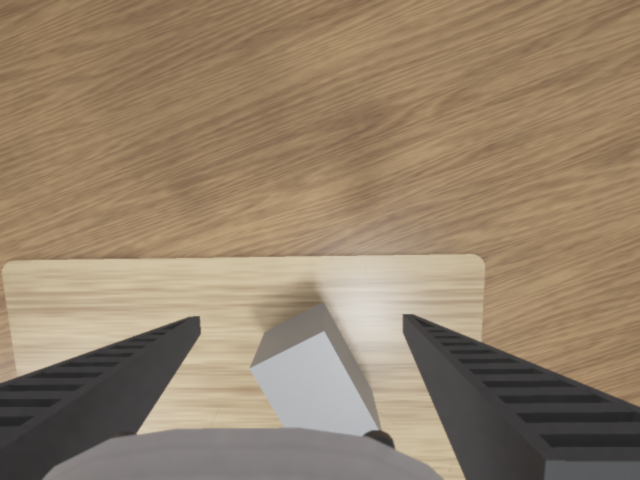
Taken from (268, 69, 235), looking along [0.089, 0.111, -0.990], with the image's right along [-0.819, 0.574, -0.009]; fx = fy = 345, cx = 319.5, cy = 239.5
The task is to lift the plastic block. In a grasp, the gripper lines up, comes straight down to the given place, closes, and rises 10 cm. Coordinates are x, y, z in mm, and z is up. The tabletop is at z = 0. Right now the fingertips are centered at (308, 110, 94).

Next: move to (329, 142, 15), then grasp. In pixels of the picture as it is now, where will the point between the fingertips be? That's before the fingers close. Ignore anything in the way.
(311, 333)

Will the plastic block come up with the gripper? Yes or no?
Yes
